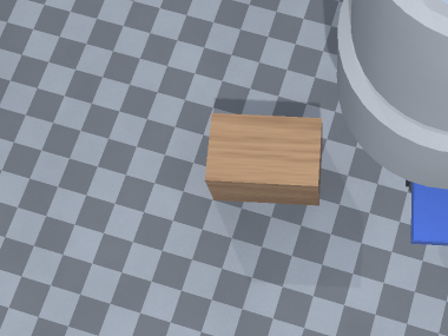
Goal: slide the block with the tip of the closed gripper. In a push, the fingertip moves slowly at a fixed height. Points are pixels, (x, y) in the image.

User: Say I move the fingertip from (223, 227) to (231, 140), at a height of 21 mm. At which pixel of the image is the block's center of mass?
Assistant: (266, 160)

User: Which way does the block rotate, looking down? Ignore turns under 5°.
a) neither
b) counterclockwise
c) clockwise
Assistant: c
